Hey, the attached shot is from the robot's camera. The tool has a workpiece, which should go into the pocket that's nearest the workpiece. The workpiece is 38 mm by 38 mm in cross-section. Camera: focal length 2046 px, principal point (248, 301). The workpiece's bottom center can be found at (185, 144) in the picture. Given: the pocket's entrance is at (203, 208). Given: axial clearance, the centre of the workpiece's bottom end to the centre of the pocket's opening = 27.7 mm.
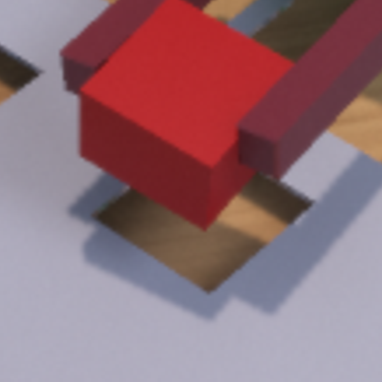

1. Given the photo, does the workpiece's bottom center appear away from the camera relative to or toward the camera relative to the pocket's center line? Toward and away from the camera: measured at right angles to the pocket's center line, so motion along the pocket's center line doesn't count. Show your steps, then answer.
Bottom at (185, 144), pocket at (203, 208)
Gap along the axis ≈ 27.7 mm
Pushed straight in, it lands at (189, 220)
Its miss has a component of 10.7 px toward the camera
Scale that way ≈ 2.81 px/mm
Offset = 10.7 / 2.81 = 3.8 mm
Answer: toward
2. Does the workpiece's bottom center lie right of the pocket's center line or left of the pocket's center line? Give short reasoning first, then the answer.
Bottom at (185, 144), pocket at (203, 208)
Gap along the axis ≈ 27.7 mm
Pushed straight in, it lands at (189, 220)
Its miss has a component of 14.3 px left
Scale that way ≈ 3.85 px/mm
Offset = 14.3 / 3.85 = 3.7 mm
Answer: left
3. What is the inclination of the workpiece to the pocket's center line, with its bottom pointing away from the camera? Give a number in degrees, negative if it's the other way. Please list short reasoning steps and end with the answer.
Bottom at (185, 144)
20 mm back along its center line: (190, 93)
If it were straight, that would be at (182, 85)
The difference has a component of 7.7 px toward the camera
At about 2.86 px/mm, that's 7.7 / 2.86 = 2.7 mm
Its top leans asin(2.7 / 20) = 8° that way, so its bottom points away from the camera
Answer: 8
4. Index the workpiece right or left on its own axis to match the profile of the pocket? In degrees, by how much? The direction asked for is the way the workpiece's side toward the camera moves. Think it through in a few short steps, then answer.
Across its bottom, its midline runs from (123, 107) to (248, 181)
Matched to the pocket, that would run from (129, 101) to (242, 187)
So it's rolled about 7° right
Answer: 7° left
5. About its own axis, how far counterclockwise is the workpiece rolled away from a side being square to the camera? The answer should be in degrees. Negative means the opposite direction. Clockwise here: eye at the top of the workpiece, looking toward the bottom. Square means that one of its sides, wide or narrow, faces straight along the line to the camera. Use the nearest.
-31
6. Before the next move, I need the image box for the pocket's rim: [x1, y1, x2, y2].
[89, 129, 316, 294]
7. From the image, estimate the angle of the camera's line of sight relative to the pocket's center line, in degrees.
43
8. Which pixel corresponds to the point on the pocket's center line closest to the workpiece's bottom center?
(199, 132)
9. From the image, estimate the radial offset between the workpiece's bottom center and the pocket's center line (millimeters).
5.3
